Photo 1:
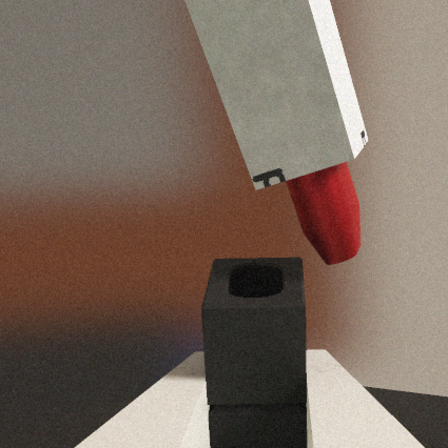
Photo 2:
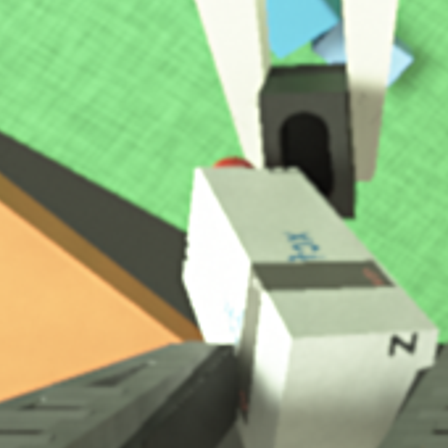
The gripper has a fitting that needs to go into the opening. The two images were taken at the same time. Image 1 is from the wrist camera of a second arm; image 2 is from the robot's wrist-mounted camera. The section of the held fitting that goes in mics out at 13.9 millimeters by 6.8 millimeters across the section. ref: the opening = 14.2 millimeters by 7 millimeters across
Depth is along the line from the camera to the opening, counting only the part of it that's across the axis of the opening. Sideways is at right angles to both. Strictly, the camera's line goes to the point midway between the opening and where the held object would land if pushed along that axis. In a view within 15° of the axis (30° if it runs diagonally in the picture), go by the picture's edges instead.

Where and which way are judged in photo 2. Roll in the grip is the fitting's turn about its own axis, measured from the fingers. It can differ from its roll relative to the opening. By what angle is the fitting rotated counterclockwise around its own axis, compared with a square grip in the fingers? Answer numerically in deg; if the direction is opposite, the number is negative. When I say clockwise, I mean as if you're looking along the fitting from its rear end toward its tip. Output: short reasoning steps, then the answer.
Across its tip, its midline runs from (206, 190) to (238, 190)
Square in the fingers, that would run from (206, 193) to (238, 187)
So it's rolled about 14° clockwise
Answer: -14
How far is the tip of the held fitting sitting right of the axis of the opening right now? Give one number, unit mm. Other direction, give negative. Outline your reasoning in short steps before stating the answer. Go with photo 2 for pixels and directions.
Tip at (222, 190), opening at (307, 159)
Gap along the axis ≈ 2.2 mm
Pushed straight in, it lands at (224, 185)
Its miss has a component of 69.9 px left
Scale that way ≈ 7.18 px/mm
Offset = 69.9 / 7.18 = 9.7 mm
Answer: -9.7
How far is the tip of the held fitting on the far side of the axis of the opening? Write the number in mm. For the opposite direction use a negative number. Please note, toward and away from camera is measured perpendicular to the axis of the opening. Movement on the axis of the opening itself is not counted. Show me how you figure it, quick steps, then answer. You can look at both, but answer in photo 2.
Photo 2: tip at (222, 190), opening at (307, 159)
Photo 1: tip at (343, 253), opening at (255, 279)
Let g be the gap along the axis, d the offset away from photo 2's camera, and s the offset to the right in photo 2
s ≈ -9.7 mm
In photo 2 it looks 6.6 mm out along the axis: 0.29 g + 0.95 d + 0.1 s = 6.6
In photo 1 it looks 3.0 mm out along the axis: 0.95 g + 0.29 d + 0.12 s = 3.0
Solving: g = 2.2 mm, d = 7.3 mm
Answer: 7.3
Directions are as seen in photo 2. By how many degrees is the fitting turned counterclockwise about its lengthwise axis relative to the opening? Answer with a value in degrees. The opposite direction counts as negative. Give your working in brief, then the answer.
Across its tip, its midline runs from (206, 190) to (238, 190)
Matched to the opening, that would run from (206, 193) to (238, 188)
So it's rolled about 11° clockwise
Answer: -11
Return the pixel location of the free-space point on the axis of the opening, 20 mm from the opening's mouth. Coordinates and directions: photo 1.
(250, 121)
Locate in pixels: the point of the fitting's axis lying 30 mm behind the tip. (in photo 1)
(269, 23)
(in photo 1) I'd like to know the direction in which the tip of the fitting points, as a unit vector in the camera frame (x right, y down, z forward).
[0.32, 0.89, 0.33]
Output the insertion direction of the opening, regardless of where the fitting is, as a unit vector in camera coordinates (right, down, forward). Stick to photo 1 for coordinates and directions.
[0.01, 0.91, 0.42]
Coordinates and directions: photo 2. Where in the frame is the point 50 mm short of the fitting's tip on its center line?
(318, 355)
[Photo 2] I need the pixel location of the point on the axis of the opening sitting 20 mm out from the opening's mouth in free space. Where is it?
(297, 203)
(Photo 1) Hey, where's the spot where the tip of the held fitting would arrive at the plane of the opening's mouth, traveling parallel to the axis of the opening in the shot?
(343, 269)
